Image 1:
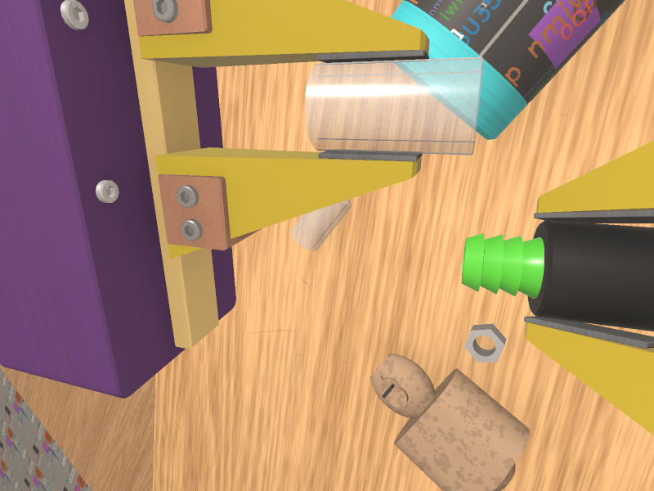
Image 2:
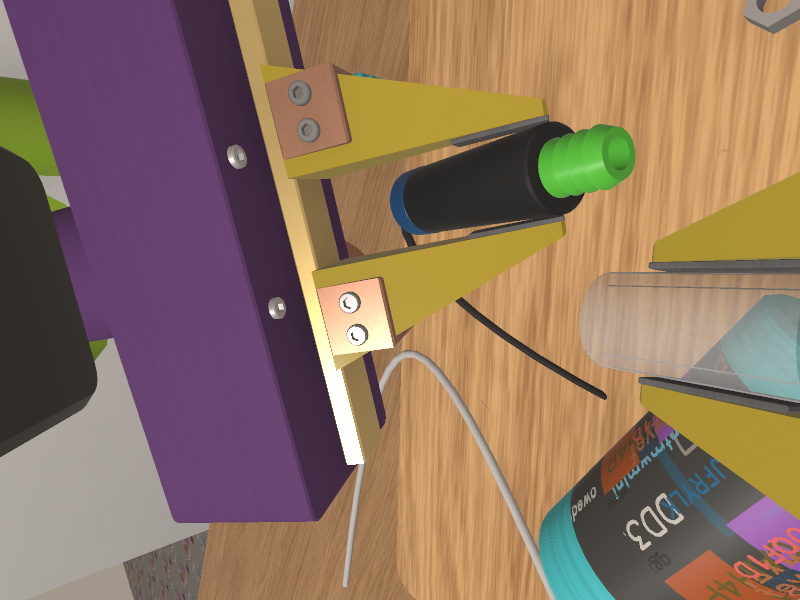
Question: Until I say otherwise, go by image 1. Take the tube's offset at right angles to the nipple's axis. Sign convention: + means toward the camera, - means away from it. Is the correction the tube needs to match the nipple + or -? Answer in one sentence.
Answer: The correction is -.
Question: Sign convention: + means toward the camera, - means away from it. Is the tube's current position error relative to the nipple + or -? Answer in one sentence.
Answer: The error is +.
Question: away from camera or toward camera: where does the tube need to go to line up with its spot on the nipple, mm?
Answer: away from camera, 4.9 mm
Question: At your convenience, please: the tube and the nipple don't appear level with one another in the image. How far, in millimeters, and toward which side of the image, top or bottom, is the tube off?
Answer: Toward the top, 31.6 mm
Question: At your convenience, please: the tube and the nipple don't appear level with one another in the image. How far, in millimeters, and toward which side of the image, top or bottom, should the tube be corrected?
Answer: Toward the bottom, 31.6 mm
